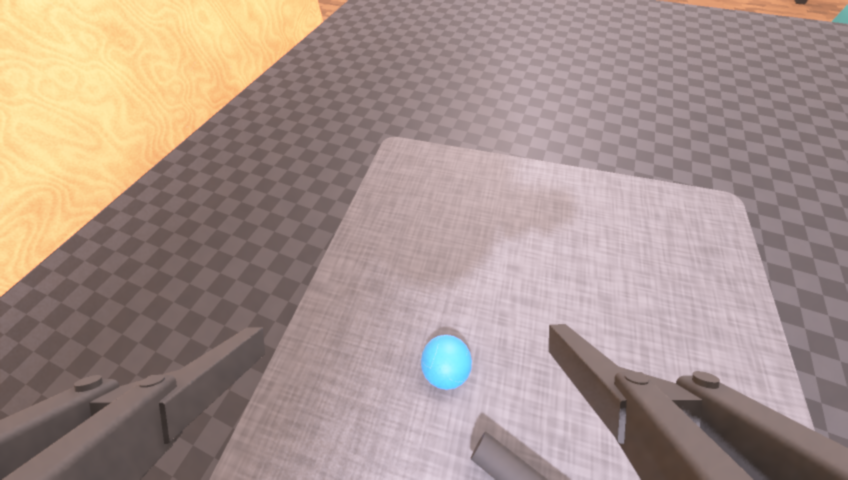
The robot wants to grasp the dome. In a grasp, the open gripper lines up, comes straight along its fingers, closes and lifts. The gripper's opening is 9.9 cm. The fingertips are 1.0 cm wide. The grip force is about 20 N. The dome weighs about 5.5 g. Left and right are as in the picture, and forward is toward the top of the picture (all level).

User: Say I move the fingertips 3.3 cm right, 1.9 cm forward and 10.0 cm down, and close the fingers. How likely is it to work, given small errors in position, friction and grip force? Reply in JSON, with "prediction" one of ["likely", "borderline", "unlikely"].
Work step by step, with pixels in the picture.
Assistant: Open fingertips: (392, 353) and (547, 352)
Their height above the table: 0.5 cm
Way in: clear.
The fingers overlap it by 1.5 cm from their tips.
Width at the pads: 3.2 cm
Once gripped, the pads press on it about 10° from head-on.
Weight: about 5.5 g
Center of mass: (446, 359)
The pads can hold that.
Answer: {"prediction": "likely"}

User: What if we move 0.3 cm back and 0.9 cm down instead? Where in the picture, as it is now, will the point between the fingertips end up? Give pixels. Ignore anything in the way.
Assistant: (406, 353)

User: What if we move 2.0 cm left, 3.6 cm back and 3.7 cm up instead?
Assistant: (277, 476)

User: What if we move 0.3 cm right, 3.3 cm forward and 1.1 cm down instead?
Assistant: (415, 269)

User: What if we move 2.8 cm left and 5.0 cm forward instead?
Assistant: (345, 223)
